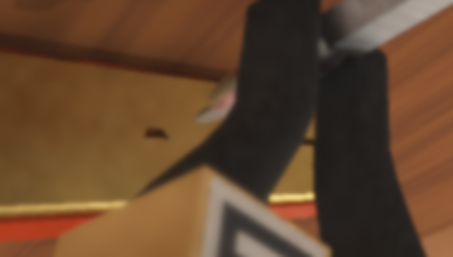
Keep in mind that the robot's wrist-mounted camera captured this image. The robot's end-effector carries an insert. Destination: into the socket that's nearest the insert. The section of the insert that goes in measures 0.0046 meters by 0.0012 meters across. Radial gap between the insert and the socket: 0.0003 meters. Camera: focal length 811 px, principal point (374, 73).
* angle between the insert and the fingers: 94 deg
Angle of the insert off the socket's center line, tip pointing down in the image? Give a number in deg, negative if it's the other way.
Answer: 3
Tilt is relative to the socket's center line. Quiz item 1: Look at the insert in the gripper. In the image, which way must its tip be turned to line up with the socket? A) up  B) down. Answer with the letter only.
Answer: A
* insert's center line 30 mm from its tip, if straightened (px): (362, 37)
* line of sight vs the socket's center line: 50 deg
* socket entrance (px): (155, 133)
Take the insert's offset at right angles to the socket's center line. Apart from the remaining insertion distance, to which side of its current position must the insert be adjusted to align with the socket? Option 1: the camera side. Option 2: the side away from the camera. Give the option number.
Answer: 2
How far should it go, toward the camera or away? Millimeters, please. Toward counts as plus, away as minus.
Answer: -1.7 mm
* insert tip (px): (198, 120)
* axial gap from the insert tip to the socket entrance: 0.0098 m
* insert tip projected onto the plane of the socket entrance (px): (152, 143)
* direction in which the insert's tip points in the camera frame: [-0.80, 0.45, 0.39]
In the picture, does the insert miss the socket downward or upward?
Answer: It misses downward in the picture.
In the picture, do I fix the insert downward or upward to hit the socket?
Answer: Fix it upward in the picture.
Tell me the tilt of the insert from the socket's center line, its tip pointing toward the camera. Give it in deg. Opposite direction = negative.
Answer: 3
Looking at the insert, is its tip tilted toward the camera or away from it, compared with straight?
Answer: toward
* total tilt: 4 deg
